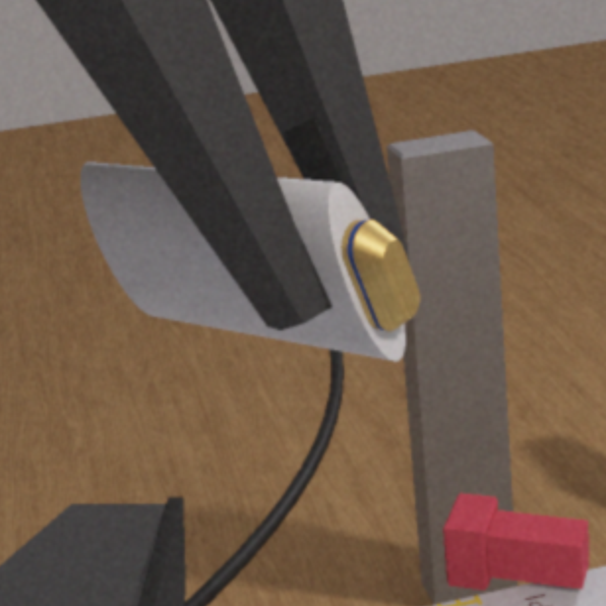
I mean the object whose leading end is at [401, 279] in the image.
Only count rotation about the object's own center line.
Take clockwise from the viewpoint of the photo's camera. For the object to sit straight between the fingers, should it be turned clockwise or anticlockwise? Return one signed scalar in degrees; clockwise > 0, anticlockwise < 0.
19.2

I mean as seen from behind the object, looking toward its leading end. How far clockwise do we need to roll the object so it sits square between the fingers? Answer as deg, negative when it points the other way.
-19.2

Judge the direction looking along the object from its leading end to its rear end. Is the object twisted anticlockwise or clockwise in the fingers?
Anticlockwise

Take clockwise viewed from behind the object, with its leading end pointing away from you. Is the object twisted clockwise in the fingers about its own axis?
Yes

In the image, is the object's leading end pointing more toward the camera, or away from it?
Toward
